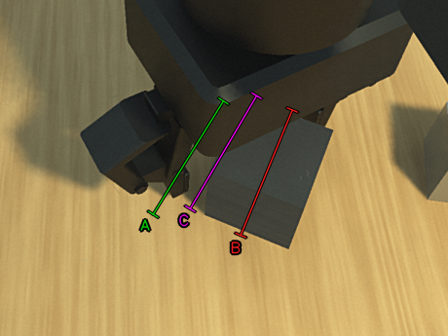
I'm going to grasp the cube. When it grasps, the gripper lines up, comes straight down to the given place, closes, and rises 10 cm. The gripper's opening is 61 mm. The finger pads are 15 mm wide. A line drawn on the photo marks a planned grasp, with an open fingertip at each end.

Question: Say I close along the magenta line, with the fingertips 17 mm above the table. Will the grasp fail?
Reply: No
